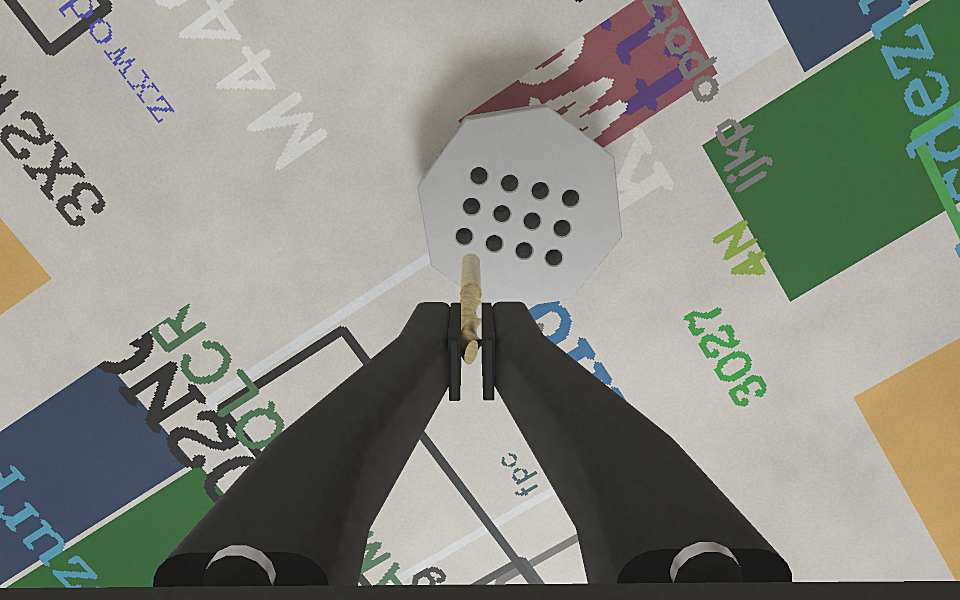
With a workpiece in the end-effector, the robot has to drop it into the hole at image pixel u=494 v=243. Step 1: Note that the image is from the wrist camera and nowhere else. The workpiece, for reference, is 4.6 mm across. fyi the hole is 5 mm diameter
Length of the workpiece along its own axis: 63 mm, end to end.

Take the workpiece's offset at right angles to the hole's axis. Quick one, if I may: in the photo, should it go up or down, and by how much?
Down, 4 mm

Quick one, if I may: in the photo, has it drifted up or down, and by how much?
Up, 4 mm

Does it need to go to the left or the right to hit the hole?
right

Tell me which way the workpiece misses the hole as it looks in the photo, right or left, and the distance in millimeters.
Left, 7 millimeters
